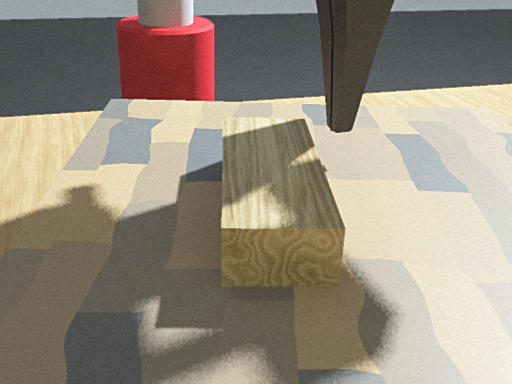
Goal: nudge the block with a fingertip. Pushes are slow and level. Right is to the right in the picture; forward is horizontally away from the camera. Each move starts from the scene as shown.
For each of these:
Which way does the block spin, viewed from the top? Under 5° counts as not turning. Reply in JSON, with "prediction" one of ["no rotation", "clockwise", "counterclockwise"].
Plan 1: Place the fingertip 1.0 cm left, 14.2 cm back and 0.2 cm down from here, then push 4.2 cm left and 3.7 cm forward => {"prediction": "clockwise"}
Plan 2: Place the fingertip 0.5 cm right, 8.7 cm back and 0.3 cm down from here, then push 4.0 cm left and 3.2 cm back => {"prediction": "clockwise"}
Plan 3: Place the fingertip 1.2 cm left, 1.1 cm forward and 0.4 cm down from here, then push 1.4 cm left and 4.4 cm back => {"prediction": "no rotation"}
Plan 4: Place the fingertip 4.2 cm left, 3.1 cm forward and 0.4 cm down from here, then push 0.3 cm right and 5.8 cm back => {"prediction": "no rotation"}
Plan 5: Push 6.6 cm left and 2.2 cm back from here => {"prediction": "counterclockwise"}
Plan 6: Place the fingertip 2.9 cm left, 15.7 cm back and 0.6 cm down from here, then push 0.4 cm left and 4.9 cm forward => {"prediction": "no rotation"}
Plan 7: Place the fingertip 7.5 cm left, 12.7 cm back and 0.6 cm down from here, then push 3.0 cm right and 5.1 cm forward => {"prediction": "counterclockwise"}
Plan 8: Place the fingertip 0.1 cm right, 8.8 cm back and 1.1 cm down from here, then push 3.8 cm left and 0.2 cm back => {"prediction": "clockwise"}
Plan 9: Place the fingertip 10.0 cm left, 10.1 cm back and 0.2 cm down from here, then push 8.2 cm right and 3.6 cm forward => {"prediction": "counterclockwise"}
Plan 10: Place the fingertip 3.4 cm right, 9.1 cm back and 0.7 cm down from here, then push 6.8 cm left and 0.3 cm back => {"prediction": "clockwise"}
